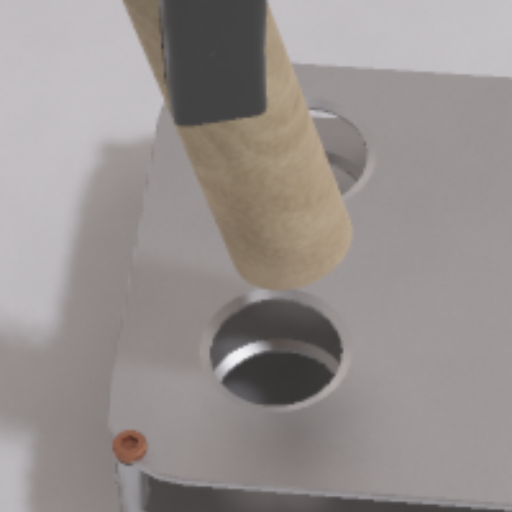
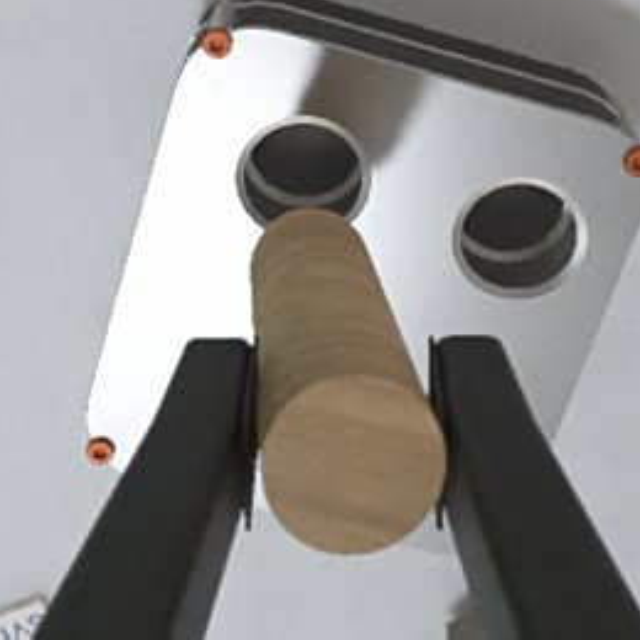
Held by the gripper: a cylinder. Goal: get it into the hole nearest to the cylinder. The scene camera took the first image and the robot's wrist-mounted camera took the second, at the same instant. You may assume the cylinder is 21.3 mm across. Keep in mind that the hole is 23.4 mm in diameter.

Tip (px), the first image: (291, 241)
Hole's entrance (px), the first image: (276, 349)
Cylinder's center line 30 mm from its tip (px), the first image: (245, 125)
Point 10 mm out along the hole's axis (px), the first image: (274, 315)
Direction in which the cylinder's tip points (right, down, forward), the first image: [0.26, 0.67, 0.70]
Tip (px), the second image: (309, 268)
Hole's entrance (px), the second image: (302, 179)
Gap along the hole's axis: 27 mm
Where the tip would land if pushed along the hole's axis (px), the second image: (313, 198)
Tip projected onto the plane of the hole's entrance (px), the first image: (296, 336)
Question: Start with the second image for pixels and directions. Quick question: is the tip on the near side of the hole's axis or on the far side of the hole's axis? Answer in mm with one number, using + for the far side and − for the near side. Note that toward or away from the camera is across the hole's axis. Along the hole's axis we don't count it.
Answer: 4
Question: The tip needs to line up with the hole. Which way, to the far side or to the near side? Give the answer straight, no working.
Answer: Near side
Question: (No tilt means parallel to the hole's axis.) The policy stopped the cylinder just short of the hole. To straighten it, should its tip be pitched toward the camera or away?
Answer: Its tip should be pitched toward the camera.
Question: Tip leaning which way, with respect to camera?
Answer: Away from the camera.
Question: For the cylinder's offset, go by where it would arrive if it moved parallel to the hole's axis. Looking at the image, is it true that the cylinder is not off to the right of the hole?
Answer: No
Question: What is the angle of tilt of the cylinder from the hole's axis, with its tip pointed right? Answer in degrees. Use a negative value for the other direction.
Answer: -5
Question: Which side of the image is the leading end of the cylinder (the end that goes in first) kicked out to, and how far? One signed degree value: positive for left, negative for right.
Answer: 5°
